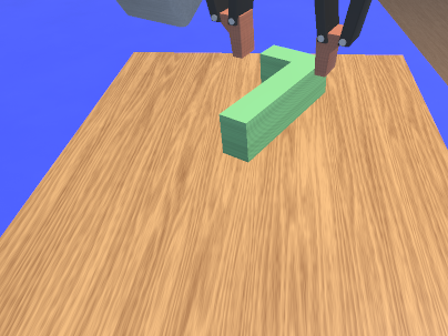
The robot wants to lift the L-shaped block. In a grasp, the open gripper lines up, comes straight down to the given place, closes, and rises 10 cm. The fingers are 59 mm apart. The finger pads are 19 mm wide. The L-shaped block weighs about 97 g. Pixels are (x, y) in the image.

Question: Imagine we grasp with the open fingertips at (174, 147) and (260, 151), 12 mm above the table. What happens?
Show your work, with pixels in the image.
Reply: Way in: clear.
The fingers overlap it by 21 mm from their tips.
They meet a corner or a slope.
That's too steep for friction to hold.
Answer: It slips out as the fingers close.
